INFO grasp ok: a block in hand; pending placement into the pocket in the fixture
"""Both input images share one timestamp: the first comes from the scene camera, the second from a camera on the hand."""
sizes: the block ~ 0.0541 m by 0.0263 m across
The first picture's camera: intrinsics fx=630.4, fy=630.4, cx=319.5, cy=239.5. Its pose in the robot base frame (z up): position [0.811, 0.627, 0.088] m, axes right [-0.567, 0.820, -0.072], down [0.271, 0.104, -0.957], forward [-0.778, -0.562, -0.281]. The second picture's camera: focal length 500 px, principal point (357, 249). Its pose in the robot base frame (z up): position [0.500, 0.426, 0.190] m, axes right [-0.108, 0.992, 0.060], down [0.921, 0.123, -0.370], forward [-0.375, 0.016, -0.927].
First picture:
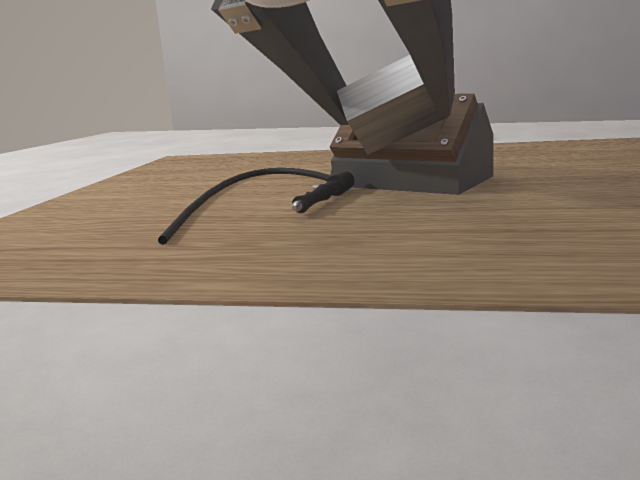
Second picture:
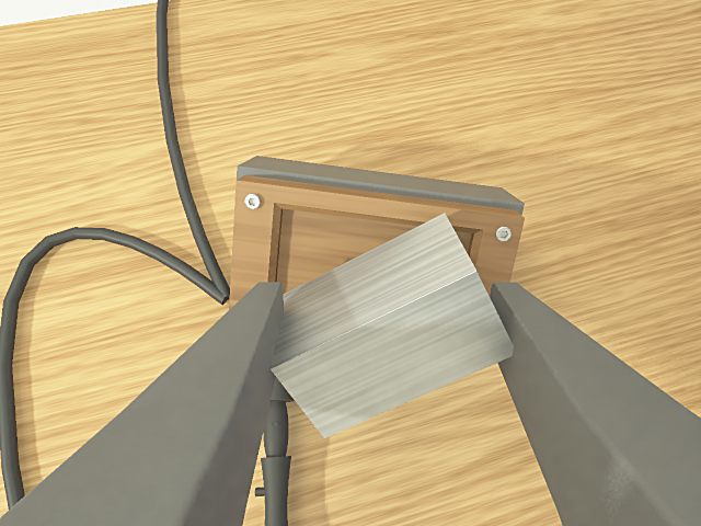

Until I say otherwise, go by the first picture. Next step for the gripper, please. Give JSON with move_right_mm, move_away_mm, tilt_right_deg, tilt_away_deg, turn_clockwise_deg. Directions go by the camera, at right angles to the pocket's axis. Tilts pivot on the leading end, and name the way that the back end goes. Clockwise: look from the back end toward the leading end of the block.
{"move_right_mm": -0.7, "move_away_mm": 5.4, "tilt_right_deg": 1, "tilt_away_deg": 9, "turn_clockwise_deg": 36}
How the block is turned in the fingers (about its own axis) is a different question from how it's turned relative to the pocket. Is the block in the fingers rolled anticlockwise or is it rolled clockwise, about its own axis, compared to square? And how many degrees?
anticlockwise, 28 degrees
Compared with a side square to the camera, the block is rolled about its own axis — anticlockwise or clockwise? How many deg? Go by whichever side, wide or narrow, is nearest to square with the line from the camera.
clockwise, 3 degrees
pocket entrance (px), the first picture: (399, 120)
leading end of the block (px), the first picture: (401, 121)
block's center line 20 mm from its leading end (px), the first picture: (391, 101)
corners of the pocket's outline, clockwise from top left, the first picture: (368, 103), (450, 102), (434, 139), (351, 138)
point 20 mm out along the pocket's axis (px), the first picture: (388, 97)
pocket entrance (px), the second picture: (371, 271)
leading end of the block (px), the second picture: (381, 288)
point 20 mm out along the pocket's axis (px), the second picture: (371, 296)
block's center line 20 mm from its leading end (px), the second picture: (388, 325)
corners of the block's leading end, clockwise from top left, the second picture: (283, 294), (444, 212), (479, 282), (326, 354)
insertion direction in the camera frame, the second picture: [0.02, -0.29, 0.96]
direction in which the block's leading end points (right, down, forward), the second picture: [-0.04, -0.43, 0.90]
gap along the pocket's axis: 3 mm
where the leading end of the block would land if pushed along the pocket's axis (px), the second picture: (381, 284)
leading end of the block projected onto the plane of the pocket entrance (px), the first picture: (402, 125)
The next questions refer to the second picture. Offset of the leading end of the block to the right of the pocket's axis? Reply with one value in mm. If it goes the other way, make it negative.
3
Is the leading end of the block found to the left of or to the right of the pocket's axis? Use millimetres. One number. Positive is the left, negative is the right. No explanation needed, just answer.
-3
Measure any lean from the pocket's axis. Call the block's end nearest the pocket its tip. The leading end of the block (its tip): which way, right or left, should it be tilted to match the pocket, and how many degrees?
Right, 3°
